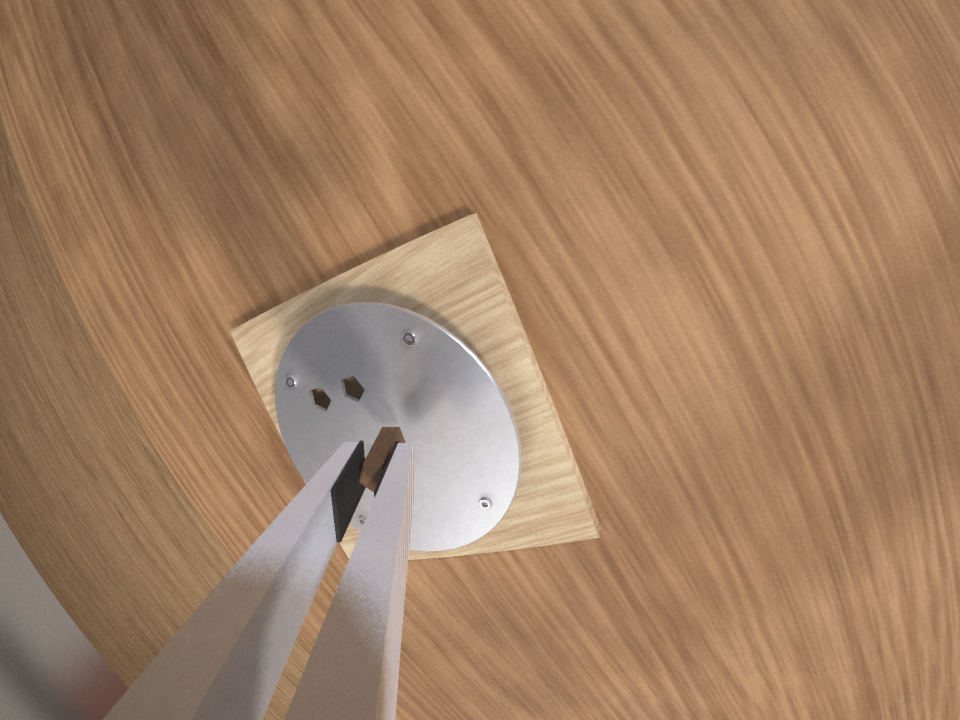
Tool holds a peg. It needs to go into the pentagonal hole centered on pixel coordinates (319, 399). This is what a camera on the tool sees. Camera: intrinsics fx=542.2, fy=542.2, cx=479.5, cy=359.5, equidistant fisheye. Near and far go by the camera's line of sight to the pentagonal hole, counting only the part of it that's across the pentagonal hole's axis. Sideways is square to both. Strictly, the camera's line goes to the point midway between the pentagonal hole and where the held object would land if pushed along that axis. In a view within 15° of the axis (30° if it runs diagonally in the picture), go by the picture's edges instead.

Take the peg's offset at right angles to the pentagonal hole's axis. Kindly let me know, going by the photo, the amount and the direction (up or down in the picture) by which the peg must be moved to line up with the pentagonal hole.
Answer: Up, 25 mm
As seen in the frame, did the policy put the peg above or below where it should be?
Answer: Below
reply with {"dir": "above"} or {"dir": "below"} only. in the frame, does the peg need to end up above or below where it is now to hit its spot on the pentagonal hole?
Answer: {"dir": "above"}
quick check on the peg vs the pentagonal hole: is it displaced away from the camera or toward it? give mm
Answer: toward the camera, 22 mm
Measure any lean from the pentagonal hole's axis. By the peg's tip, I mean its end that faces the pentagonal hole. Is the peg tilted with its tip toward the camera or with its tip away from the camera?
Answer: It's tilted 21° with its tip away from the camera.
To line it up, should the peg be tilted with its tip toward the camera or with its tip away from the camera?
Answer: Tilt it 21° with its tip toward the camera.
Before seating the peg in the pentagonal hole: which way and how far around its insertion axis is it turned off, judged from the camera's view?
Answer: clockwise 22°
